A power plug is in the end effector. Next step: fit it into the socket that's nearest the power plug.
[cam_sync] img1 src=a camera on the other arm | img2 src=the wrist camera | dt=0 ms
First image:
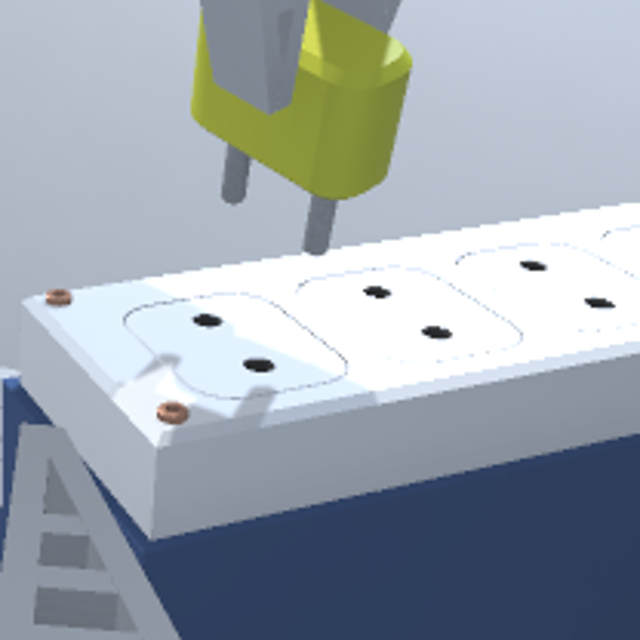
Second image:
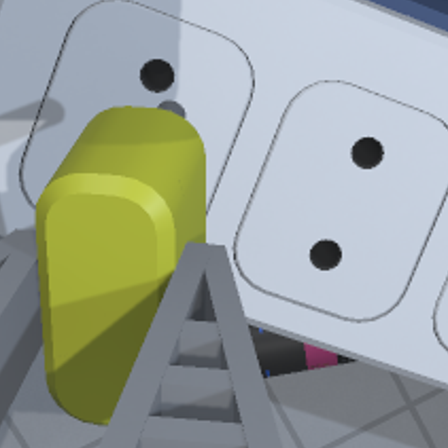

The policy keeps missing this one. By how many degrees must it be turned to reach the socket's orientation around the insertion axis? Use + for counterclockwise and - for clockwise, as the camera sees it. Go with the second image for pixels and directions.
-19.4°
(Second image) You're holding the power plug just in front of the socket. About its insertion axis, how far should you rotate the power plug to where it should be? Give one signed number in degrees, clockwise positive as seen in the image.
+19.4°
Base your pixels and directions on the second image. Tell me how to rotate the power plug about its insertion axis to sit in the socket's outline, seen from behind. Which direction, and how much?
Clockwise, 19.4 degrees
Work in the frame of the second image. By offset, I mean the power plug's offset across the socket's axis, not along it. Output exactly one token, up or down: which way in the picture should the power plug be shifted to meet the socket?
up
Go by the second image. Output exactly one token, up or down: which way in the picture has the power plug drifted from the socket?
down
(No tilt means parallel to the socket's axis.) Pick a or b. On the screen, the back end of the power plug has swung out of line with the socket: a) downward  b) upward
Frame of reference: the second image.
a
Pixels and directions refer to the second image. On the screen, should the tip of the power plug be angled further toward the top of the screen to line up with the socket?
No
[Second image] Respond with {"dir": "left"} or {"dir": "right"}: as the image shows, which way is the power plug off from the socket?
{"dir": "right"}
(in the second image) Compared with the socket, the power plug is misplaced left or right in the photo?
Right
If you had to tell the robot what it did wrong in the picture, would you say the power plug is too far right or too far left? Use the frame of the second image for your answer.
I'd say it's too far right.
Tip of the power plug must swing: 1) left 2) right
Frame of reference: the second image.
1
